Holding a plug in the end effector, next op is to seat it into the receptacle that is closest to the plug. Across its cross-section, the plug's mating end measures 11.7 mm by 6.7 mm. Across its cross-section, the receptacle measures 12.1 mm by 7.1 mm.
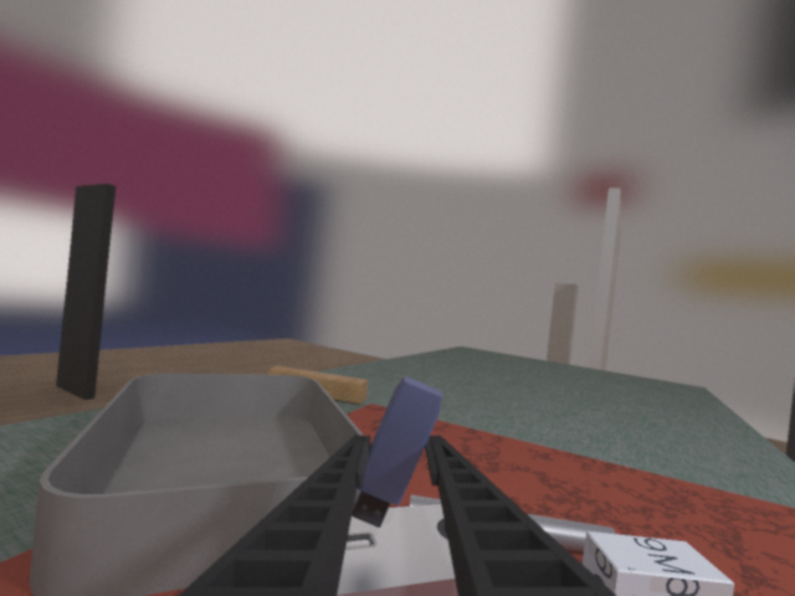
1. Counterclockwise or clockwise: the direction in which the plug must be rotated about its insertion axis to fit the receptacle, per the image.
counterclockwise
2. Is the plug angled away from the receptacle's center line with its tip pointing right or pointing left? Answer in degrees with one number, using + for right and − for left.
-16.7
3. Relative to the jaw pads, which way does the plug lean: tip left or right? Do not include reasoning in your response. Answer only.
left
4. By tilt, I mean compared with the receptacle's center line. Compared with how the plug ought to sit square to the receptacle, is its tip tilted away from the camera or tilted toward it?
Away from the camera
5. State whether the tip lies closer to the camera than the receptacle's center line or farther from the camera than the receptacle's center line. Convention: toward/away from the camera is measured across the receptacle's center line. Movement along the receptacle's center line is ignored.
closer
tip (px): (366, 517)
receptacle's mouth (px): (356, 540)
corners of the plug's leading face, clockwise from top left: (352, 506), (381, 518), (380, 529), (350, 516)
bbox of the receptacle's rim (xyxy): [339, 533, 374, 548]
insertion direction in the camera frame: [-0.11, 0.99, 0.01]
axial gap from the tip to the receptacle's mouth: 10 mm
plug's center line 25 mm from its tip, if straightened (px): (373, 450)
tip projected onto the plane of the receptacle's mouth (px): (363, 544)
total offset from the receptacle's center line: 3 mm
